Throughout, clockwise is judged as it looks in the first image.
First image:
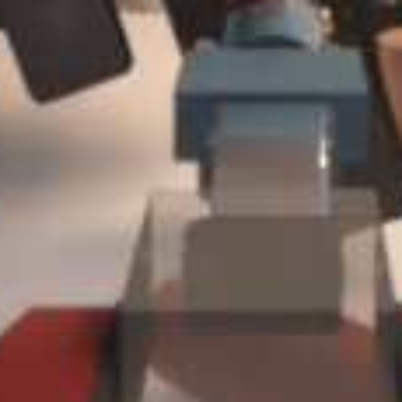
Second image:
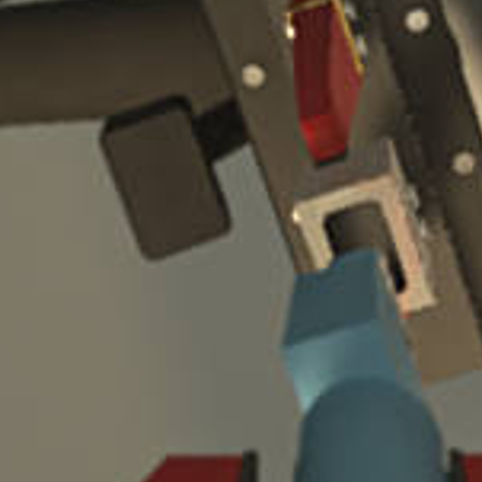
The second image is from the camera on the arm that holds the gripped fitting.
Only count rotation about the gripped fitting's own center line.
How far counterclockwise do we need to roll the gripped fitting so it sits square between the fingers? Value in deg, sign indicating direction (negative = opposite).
18
